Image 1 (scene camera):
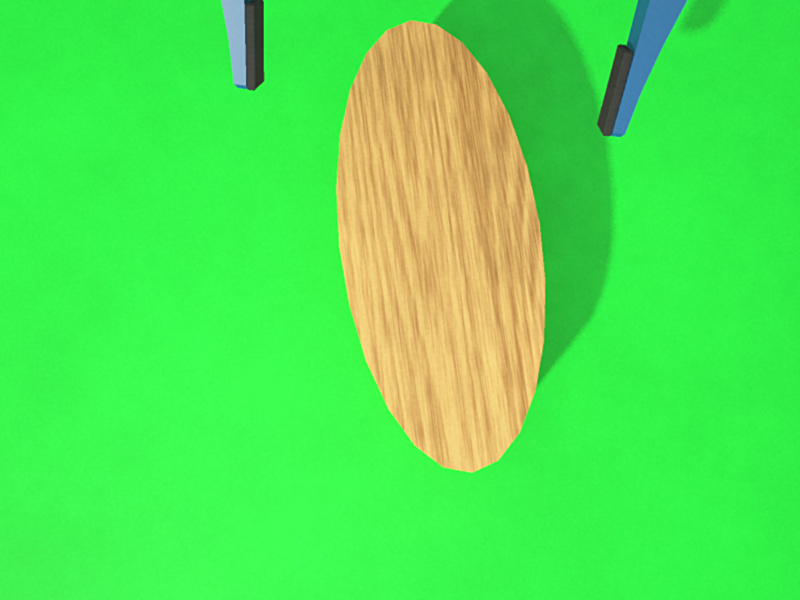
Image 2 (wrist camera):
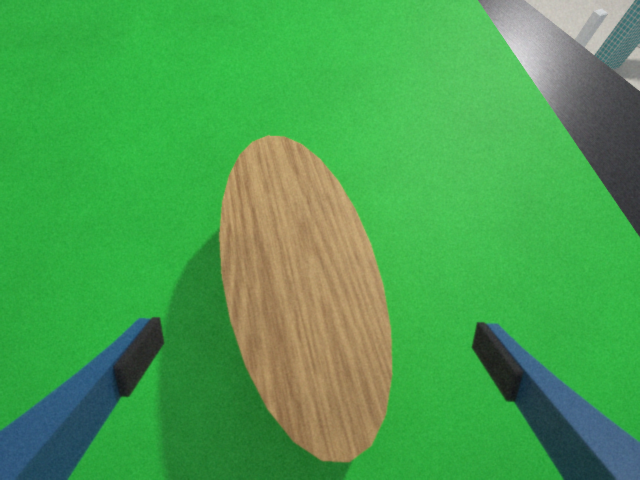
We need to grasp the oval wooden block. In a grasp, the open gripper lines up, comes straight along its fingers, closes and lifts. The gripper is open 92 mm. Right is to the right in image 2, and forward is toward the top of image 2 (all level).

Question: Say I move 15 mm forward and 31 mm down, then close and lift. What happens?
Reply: It's held firmly, and lifts cleanly.

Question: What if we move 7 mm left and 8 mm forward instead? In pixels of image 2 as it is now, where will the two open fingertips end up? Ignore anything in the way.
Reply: (147, 303) and (446, 308)

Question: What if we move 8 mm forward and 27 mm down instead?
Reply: (194, 328) and (440, 332)
